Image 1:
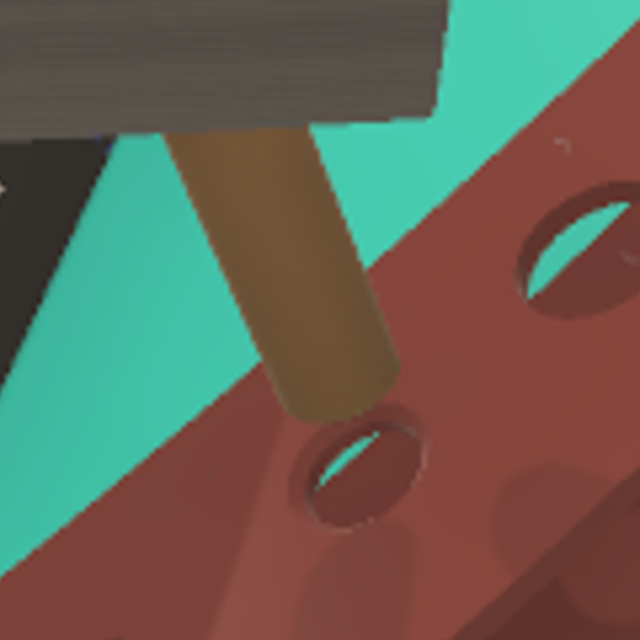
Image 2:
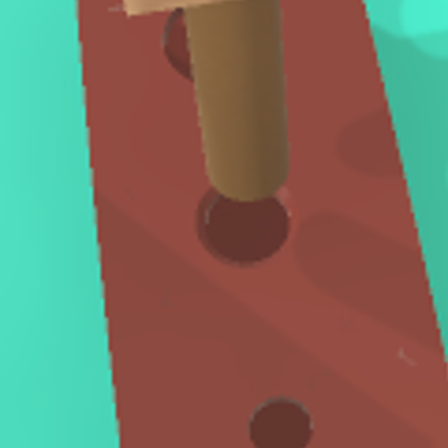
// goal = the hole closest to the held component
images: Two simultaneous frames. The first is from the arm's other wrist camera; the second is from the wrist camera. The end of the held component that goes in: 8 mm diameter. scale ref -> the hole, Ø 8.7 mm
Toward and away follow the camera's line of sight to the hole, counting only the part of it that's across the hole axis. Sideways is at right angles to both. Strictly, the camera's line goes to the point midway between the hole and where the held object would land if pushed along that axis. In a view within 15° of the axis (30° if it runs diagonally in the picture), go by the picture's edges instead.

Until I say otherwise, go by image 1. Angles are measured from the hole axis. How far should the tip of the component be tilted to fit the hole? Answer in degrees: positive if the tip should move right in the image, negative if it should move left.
+12°
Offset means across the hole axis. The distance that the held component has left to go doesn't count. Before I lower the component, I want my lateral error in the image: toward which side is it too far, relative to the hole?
The right.
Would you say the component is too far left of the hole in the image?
No
